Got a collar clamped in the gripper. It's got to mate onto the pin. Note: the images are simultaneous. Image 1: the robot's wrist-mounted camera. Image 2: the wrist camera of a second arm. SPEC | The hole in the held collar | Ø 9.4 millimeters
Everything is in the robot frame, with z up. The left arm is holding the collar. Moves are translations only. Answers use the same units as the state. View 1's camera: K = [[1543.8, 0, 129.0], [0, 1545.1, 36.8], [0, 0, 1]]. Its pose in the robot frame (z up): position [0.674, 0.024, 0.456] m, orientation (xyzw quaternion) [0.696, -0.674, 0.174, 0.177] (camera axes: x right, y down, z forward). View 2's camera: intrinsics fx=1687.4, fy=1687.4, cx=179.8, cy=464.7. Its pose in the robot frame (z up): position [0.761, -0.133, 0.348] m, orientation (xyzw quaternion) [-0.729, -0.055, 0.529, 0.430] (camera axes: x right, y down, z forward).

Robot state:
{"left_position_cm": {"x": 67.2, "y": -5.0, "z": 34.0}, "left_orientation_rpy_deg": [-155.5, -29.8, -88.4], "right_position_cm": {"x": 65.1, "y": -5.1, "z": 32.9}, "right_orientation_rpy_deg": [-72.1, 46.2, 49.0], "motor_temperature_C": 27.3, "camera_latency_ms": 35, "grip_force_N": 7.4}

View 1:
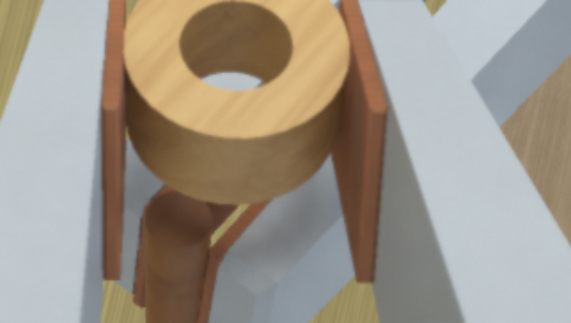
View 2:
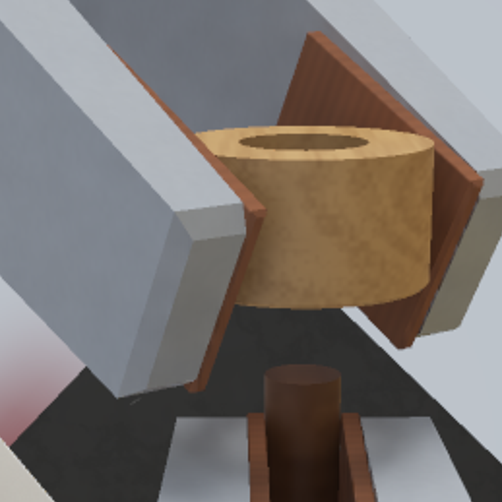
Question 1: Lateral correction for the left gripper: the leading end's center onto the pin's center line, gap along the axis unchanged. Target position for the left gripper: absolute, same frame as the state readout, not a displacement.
{"x": 66.8, "y": -4.5, "z": 34.1}

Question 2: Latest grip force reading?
7.4 N
